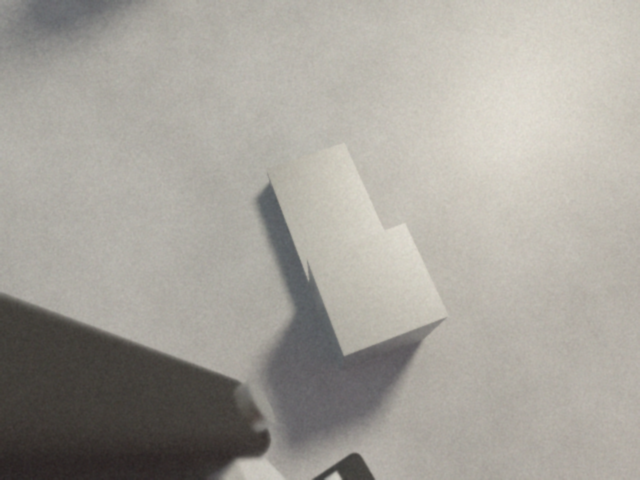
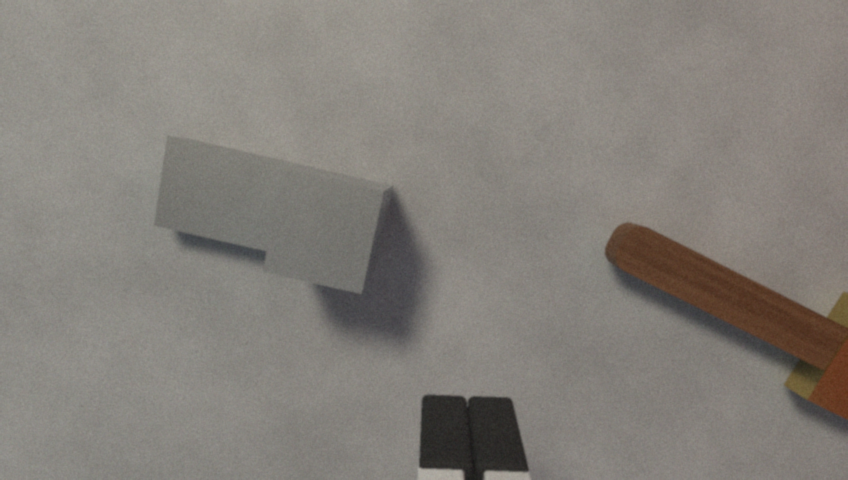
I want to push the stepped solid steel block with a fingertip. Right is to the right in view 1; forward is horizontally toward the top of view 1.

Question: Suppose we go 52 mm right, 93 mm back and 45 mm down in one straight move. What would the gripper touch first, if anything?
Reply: Nothing
